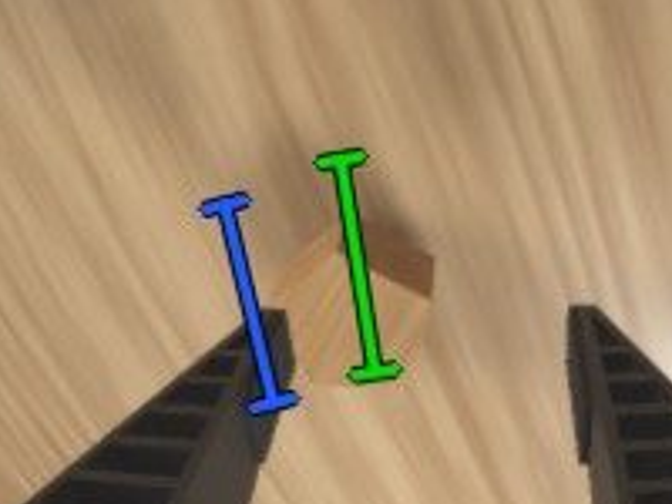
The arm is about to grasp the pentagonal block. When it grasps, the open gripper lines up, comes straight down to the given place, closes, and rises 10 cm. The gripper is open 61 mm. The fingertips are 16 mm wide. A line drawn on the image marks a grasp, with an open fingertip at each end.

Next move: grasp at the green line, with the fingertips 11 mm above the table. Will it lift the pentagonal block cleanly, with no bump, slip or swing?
Yes
